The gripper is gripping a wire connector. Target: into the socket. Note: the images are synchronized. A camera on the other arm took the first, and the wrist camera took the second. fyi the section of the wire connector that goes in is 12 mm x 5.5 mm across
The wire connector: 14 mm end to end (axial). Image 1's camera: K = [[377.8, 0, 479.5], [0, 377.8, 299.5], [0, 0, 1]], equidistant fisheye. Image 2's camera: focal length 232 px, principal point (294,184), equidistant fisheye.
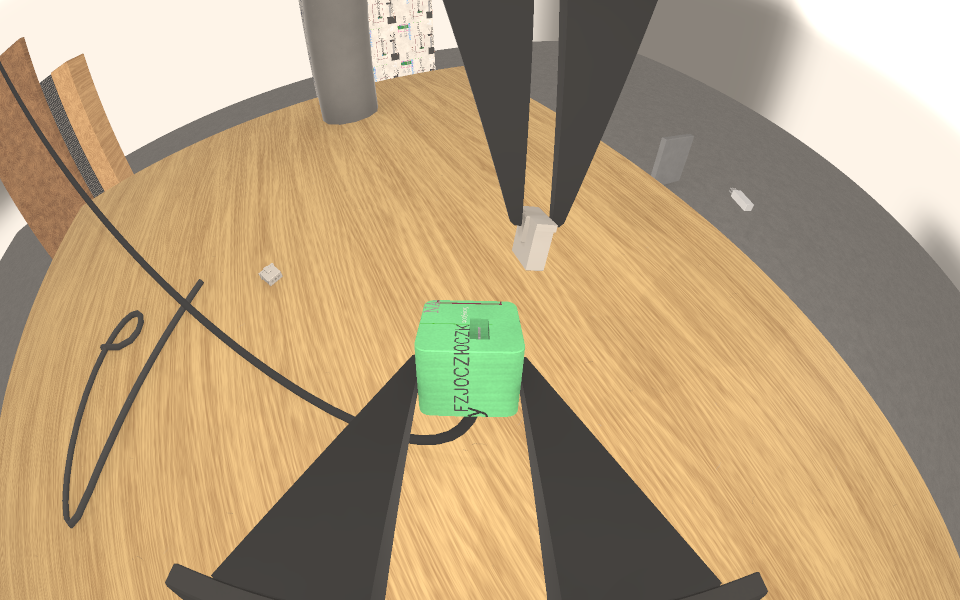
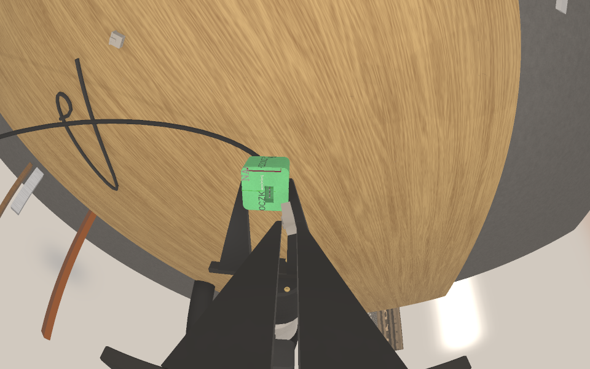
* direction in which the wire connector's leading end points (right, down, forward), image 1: [-0.16, 0.83, 0.54]
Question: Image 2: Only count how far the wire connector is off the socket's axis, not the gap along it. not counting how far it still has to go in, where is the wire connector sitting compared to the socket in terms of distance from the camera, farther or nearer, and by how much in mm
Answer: nearer, 2.4 mm
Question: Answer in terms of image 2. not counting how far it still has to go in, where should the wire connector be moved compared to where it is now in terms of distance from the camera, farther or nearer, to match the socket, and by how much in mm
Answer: farther, 2.4 mm
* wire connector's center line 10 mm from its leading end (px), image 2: (289,220)
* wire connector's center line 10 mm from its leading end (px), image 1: (534,229)
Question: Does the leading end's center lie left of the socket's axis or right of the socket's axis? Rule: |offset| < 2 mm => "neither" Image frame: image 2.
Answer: right
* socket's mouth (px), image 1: (479,328)
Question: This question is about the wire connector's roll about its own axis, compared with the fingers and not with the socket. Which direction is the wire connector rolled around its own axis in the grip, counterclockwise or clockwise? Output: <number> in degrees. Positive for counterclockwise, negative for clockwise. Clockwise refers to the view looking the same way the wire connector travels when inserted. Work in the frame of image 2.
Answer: 14
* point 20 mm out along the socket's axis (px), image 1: (481,268)
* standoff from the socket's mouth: 0.0223 m
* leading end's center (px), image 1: (526,260)
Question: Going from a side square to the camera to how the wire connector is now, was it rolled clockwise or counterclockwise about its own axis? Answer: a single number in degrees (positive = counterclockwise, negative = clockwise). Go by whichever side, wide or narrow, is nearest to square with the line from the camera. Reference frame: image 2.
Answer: 5
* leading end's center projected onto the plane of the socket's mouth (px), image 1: (521,327)
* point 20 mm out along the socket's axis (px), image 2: (266,208)
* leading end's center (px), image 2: (287,210)
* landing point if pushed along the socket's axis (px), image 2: (288,193)
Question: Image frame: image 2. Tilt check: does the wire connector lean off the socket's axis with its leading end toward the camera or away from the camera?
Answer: toward
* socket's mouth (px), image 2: (269,194)
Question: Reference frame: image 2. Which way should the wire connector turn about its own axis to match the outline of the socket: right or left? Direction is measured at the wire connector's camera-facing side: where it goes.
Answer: right
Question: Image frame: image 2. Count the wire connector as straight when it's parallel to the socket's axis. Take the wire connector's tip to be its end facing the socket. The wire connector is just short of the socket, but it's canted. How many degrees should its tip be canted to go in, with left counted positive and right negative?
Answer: -8°
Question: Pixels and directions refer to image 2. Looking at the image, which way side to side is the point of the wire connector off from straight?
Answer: Left
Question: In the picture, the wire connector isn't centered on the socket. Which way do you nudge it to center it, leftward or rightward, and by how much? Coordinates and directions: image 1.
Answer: Leftward, 13.0 mm
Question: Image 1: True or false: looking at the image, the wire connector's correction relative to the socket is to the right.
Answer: False
